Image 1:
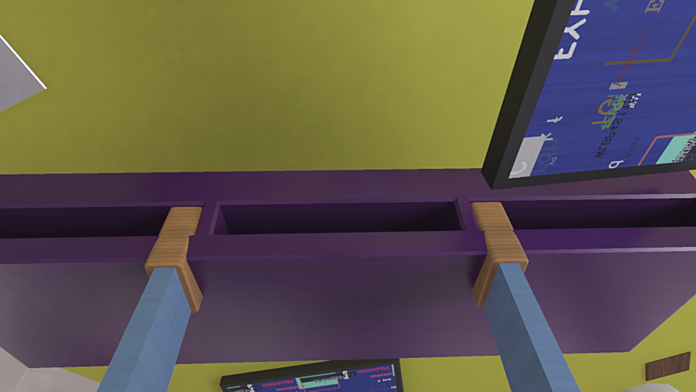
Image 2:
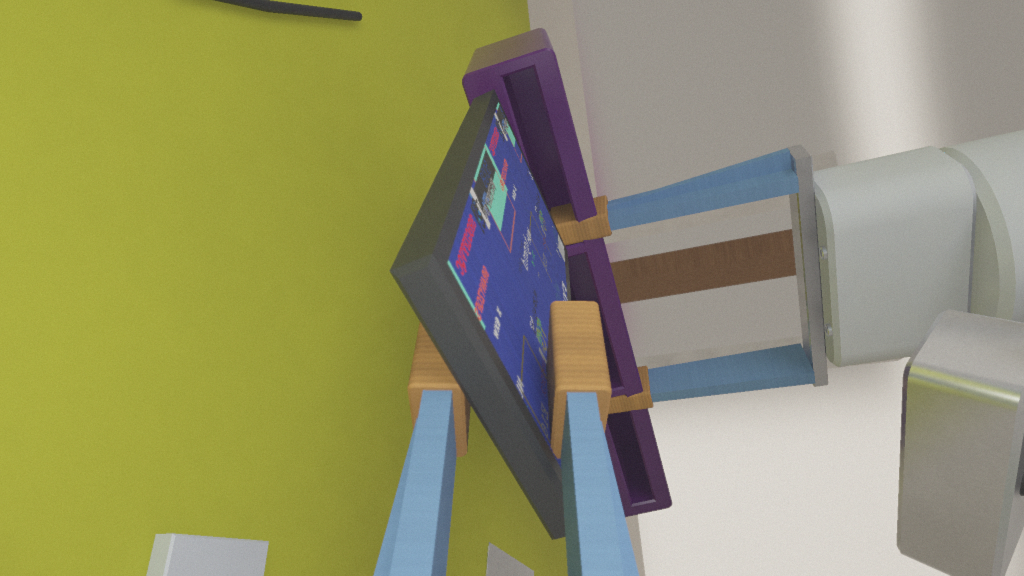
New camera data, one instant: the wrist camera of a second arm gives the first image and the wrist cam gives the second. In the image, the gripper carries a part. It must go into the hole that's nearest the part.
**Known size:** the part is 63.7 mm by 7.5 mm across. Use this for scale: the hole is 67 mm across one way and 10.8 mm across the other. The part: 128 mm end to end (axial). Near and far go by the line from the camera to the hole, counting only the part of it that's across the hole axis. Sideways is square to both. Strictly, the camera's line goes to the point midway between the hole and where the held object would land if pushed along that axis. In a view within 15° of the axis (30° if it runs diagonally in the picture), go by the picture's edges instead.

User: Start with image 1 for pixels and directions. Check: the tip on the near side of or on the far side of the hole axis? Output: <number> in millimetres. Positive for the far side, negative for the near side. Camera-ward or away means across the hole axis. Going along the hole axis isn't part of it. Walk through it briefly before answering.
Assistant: Image 1: tip at [591, 173], hole at [593, 211]
Image 2: tip at [523, 178], hole at [544, 165]
Let g be the gap along the axis, d the offset away from image 1's camera, and s the offset to the right in image 1
s ≈ -5.4 mm
In image 1 it looks 9.0 mm out along the axis: 0.77 g + 0.64 d + 0.02 s = 9.0
In image 2 it looks -8.0 mm across the axis (right is positive): -0.83 d + 0.56 s = -8.0
Solving: g = 6.8 mm, d = 6.0 mm
So: 6.0

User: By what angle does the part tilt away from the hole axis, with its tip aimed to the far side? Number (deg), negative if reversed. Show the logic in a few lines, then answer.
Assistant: If it were straight, the part would be seen about 54° from end-on
It's seen about 56° from end-on
Its tail end leans 56 - 54 = 2° to the far side, so its tip points to the near side
So: -2

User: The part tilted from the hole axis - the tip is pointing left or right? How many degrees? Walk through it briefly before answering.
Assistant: Tip at [591, 173]
30 mm back along its center line: [644, 76]
If it were straight, that would be at [646, 79]
The difference has a component of 3.0 px left
At about 4.85 px/mm, that's 3.0 / 4.85 = 0.6 mm
Its tail end leans asin(0.6 / 30) = 1° that way, so its tip points right
So: Right, 1°

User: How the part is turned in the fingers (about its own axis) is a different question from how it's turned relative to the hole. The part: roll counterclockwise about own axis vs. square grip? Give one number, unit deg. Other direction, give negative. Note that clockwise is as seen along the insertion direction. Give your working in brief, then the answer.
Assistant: Across its tip, its midline runs from [586, 168] to [596, 179]
Square in the fingers, that would run from [589, 168] to [592, 179]
So it's rolled about 25° counterclockwise
So: 25

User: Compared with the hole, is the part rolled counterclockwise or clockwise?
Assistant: Counterclockwise

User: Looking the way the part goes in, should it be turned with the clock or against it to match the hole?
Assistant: With it
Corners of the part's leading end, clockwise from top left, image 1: [485, 177], [680, 159], [692, 170], [492, 189]
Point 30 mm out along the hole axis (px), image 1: [649, 124]
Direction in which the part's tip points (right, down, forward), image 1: [-0.02, 0.72, 0.69]
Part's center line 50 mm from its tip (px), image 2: [517, 235]
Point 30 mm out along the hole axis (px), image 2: [548, 194]
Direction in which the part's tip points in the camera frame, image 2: [0.05, -0.48, 0.88]
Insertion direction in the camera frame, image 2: [0.01, -0.47, 0.88]
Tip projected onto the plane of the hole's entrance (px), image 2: [523, 172]
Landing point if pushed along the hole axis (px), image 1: [581, 190]
